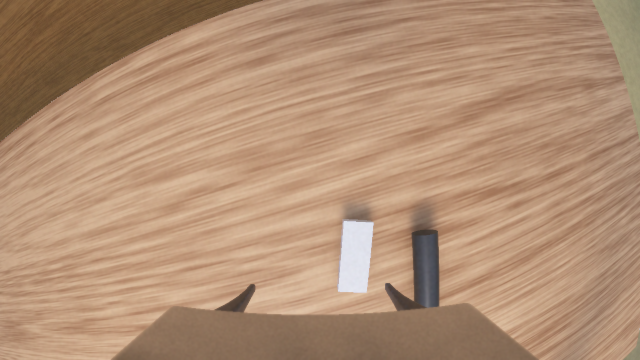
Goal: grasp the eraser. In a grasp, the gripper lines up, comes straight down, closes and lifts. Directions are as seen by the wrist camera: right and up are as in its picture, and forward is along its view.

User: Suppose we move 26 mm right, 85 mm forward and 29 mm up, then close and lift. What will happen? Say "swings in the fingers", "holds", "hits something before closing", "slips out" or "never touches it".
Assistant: never touches it
